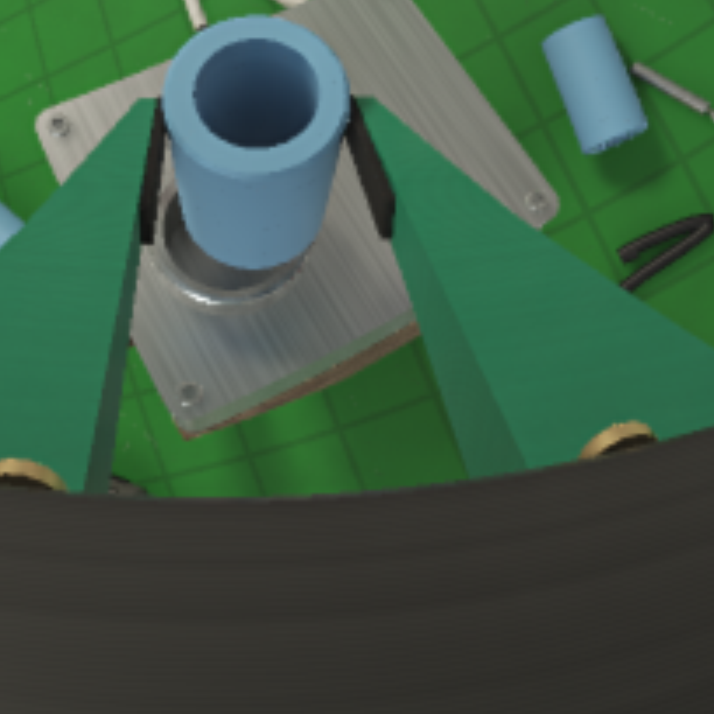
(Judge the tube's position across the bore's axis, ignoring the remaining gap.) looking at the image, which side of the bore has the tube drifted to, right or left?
right
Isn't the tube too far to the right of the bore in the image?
Yes
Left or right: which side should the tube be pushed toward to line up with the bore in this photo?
left
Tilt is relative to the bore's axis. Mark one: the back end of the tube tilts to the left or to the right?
left
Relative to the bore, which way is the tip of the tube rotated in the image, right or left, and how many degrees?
Right, 2 degrees
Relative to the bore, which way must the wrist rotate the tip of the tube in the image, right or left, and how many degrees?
Left, 2 degrees
